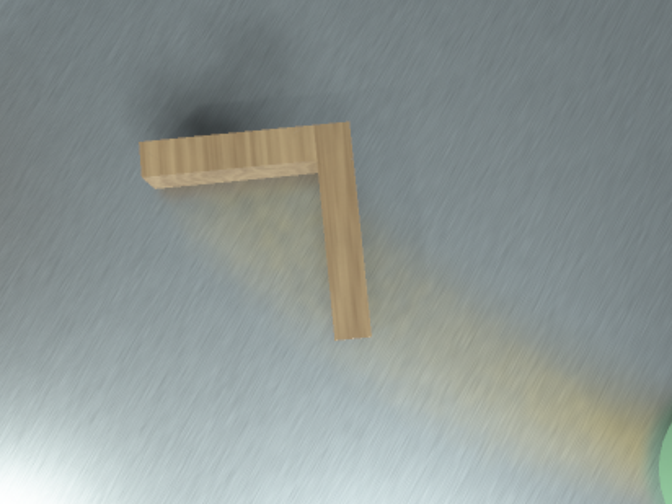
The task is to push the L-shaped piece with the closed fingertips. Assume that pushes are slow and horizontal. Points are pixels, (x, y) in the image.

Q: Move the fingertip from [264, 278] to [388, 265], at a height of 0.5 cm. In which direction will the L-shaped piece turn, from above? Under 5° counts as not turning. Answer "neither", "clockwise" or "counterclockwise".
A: counterclockwise
